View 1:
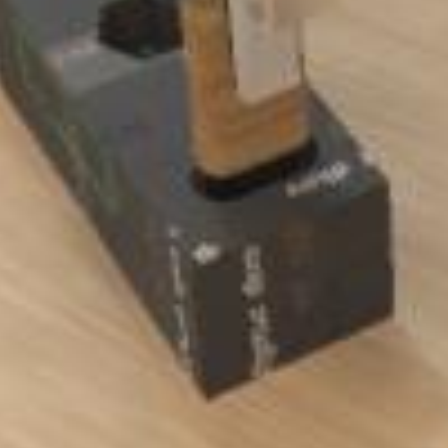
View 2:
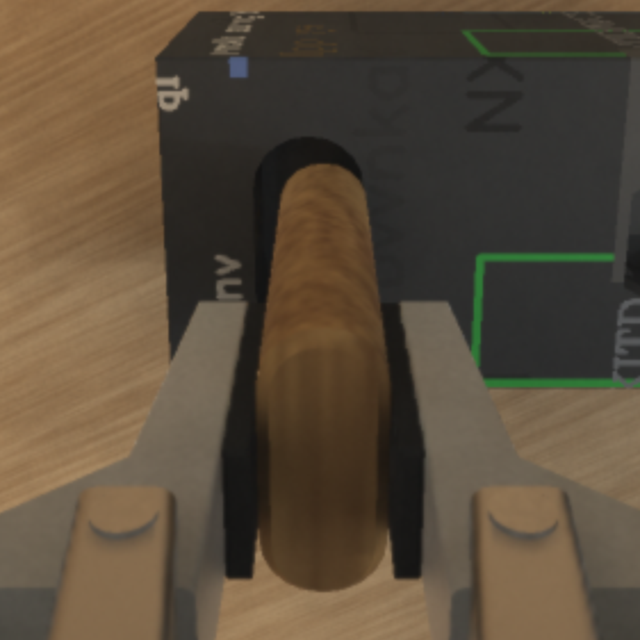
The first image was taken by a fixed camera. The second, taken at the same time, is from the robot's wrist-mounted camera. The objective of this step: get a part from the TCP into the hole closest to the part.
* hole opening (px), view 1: (255, 164)
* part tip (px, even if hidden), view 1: (253, 149)
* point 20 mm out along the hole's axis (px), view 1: (249, 99)
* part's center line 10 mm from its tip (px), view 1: (250, 116)
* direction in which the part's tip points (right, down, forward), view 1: [0.00, 0.79, 0.62]
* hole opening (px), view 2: (308, 241)
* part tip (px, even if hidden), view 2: (323, 254)
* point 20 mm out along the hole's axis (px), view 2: (306, 305)
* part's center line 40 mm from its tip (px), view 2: (323, 420)
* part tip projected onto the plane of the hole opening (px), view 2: (323, 246)
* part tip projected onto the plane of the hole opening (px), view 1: (254, 158)
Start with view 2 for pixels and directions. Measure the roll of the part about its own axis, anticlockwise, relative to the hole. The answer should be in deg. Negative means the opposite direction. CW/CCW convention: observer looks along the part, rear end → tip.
0
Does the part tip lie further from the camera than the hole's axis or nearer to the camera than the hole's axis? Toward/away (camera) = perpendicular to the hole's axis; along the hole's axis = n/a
further
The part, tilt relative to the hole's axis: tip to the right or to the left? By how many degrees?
0°
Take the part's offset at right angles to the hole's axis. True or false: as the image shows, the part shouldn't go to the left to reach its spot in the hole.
False
